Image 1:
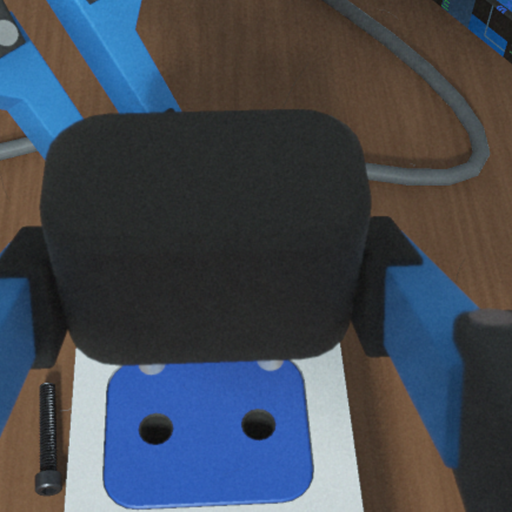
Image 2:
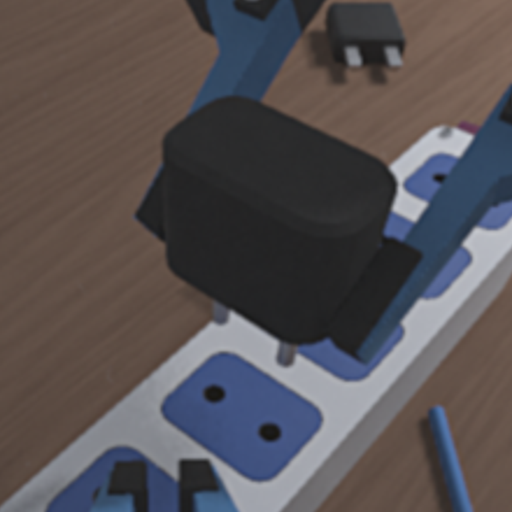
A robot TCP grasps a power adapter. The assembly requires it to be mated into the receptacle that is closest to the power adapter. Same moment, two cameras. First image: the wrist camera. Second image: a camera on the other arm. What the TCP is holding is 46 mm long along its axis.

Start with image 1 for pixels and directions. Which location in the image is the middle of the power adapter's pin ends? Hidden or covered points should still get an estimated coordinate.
(211, 362)
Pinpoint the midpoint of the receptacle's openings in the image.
(207, 426)
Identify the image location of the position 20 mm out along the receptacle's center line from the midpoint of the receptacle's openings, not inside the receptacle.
(205, 373)
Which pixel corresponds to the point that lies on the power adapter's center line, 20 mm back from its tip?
(209, 290)
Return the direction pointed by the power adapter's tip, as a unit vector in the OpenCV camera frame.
[-0.01, 0.63, 0.77]
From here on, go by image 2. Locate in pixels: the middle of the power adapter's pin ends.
(251, 340)
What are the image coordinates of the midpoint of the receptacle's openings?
(241, 412)
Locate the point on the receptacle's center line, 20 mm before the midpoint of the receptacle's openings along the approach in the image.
(248, 364)
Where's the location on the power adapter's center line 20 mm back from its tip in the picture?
(261, 273)
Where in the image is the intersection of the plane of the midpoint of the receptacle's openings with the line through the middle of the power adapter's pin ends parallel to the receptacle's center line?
(242, 406)
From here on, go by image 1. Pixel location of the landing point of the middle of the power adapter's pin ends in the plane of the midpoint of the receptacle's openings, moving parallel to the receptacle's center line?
(213, 434)
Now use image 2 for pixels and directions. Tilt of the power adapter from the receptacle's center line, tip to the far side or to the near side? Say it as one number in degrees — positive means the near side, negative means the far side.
-1
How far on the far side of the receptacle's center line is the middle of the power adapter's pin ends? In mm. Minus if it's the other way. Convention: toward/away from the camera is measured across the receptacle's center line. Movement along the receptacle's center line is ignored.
+1.9
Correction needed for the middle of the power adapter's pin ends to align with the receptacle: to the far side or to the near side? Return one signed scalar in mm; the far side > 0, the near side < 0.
-1.9
